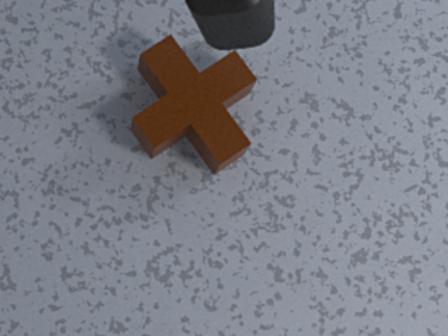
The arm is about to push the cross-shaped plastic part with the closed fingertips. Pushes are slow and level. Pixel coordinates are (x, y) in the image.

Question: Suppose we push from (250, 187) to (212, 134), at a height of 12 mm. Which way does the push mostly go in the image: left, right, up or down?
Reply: up

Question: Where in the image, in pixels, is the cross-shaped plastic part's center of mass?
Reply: (192, 105)

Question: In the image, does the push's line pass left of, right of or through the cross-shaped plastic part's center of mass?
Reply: Through it

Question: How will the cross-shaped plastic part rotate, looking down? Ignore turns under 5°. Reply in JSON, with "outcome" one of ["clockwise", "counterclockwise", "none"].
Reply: {"outcome": "none"}
